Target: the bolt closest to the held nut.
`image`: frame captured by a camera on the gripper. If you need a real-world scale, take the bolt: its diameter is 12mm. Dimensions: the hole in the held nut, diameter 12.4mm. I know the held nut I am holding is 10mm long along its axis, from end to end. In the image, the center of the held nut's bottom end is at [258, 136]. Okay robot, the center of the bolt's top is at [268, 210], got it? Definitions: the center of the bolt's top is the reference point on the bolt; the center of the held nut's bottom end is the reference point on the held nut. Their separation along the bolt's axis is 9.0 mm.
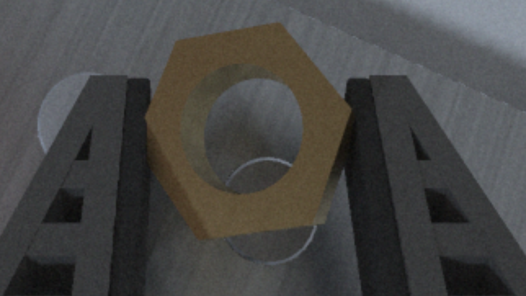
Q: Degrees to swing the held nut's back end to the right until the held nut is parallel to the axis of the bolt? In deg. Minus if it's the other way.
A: 13

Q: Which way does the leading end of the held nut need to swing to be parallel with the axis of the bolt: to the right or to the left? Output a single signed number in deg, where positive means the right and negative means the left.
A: -13

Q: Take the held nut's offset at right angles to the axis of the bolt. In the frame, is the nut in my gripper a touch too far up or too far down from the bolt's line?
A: up

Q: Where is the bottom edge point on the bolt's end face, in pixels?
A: [270, 264]

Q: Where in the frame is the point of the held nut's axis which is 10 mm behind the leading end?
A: [240, 127]

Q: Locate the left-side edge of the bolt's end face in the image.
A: [219, 210]

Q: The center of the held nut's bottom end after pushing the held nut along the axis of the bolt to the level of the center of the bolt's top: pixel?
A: [254, 142]
